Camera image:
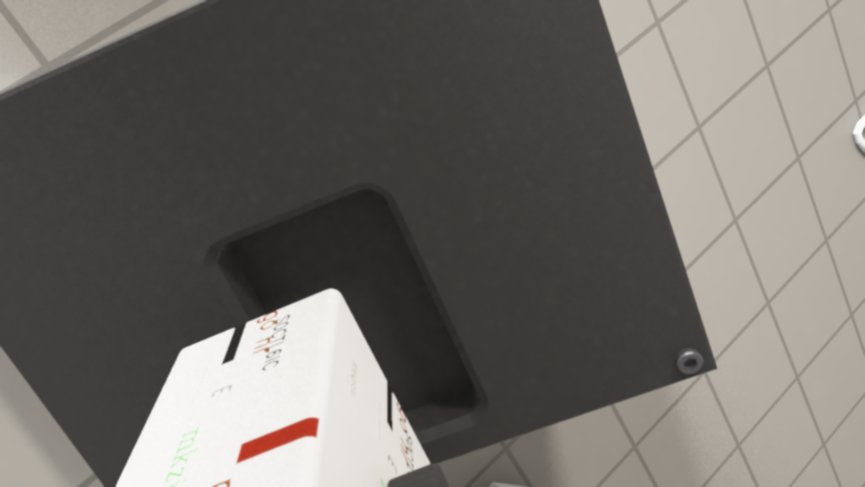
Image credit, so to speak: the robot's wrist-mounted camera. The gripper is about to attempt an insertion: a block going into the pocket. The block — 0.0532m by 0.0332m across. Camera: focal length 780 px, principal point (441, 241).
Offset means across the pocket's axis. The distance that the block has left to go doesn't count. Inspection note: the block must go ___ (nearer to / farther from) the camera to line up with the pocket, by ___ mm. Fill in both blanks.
Nearer to, 11.4 mm
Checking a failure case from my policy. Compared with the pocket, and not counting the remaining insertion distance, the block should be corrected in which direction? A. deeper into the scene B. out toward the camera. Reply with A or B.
B
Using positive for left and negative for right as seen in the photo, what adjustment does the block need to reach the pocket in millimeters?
-3.0 mm
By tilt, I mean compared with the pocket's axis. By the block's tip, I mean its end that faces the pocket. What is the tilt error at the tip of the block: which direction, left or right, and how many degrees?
Left, 3°
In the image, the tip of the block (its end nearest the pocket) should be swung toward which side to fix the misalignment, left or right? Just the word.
right
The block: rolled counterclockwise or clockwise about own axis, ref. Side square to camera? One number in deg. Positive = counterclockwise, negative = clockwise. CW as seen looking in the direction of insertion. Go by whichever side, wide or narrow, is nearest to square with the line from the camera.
32
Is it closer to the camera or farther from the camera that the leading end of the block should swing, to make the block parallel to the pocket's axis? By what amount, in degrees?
2° closer
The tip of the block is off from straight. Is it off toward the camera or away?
away
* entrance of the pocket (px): (352, 338)
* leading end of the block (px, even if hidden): (319, 426)
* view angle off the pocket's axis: 31°
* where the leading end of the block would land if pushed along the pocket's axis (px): (329, 379)
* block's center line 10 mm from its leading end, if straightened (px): (311, 459)
